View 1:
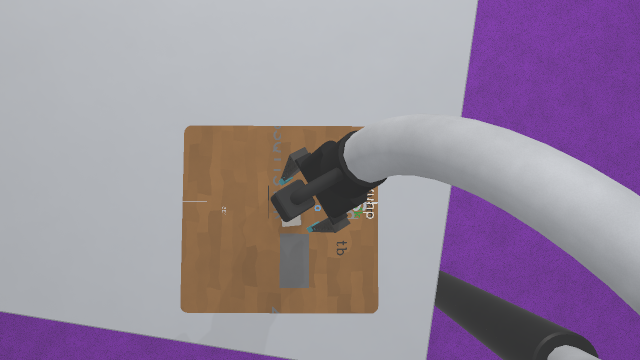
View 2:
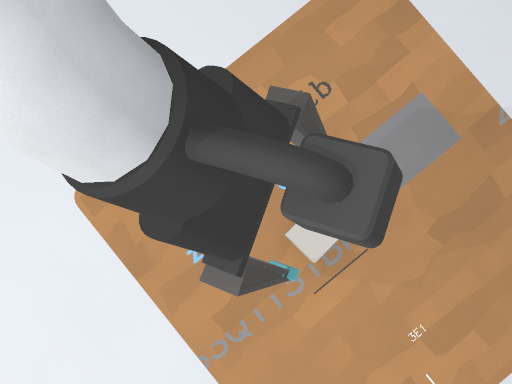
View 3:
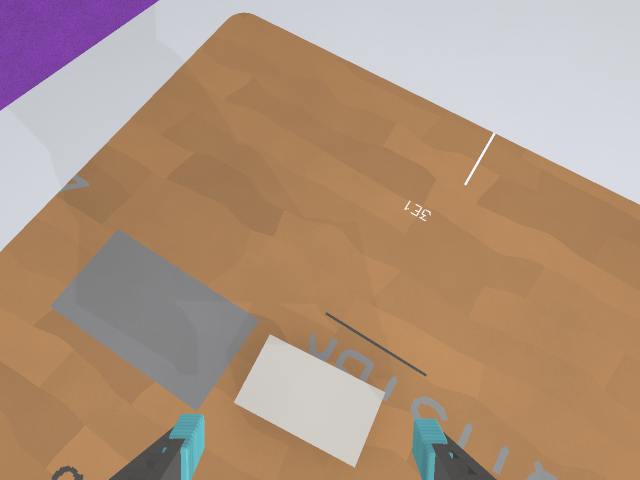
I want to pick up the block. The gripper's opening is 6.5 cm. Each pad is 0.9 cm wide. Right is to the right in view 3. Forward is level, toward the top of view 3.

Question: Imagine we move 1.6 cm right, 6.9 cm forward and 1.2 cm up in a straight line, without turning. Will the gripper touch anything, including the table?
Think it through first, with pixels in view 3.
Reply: Path of the gripper's tip: (309, 433) to (357, 217)
Height above the table: 2.5 cm to 3.7 cm
Nothing is in the way.
Answer: No.
